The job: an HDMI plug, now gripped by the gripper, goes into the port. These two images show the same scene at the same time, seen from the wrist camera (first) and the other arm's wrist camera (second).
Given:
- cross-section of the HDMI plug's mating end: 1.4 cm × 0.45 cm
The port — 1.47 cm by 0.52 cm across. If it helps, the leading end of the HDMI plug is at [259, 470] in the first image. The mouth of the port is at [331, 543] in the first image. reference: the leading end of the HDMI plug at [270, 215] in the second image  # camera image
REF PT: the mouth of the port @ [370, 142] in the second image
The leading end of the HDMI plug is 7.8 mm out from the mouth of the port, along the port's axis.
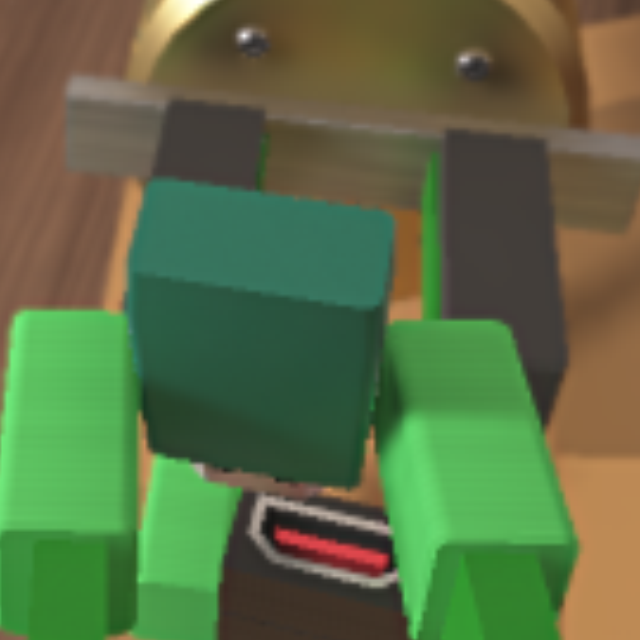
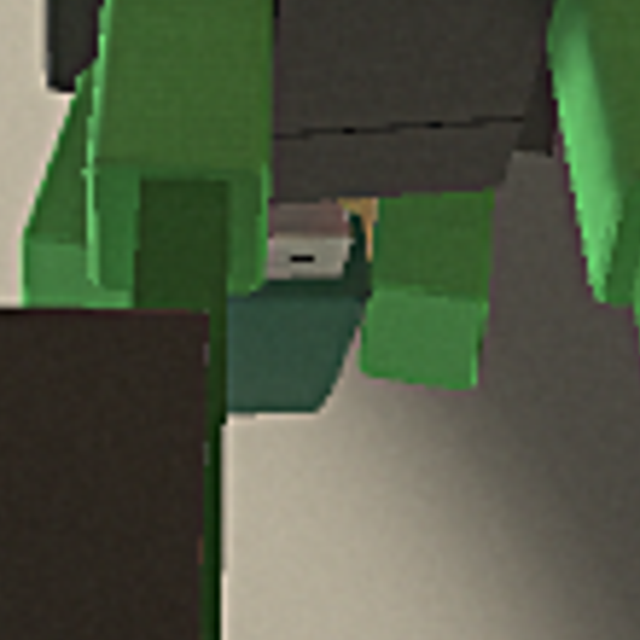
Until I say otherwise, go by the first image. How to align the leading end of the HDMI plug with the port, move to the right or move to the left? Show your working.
Tip at [259, 470], port at [331, 543]
Gap along the axis ≈ 7.8 mm
Pushed straight in, it lands at [255, 510]
Its miss has a component of 80.6 px to the left
Scale that way ≈ 9.94 px/mm
Offset = 80.6 / 9.94 = 8.1 mm
So: Right

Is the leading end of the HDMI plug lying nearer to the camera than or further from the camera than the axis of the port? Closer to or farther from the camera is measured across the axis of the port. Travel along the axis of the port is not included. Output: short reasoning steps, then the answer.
Tip at [259, 470], port at [331, 543]
Gap along the axis ≈ 7.8 mm
Pushed straight in, it lands at [255, 510]
Its miss has a component of 21.0 px further from the camera
Scale that way ≈ 8.72 px/mm
Offset = 21.0 / 8.72 = 2.4 mm
So: Further

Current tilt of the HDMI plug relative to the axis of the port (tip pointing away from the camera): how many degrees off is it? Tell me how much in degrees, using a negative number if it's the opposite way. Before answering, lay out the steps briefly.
If it were straight, the HDMI plug would be seen about 31° from end-on
It's seen about 24° from end-on
Its tail end leans 31 - 24 = 7° nearer to the camera, so its tip points further from the camera
So: 7

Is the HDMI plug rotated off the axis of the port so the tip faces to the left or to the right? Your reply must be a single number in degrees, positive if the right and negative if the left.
2
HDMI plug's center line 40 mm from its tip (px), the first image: [259, 253]
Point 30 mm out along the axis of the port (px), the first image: [364, 375]
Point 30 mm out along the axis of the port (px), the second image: [338, 313]
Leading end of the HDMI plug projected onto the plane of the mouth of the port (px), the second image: [275, 166]

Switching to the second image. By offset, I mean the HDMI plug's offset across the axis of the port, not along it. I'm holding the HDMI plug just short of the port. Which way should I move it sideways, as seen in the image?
Right.

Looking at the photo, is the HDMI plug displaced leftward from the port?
Yes
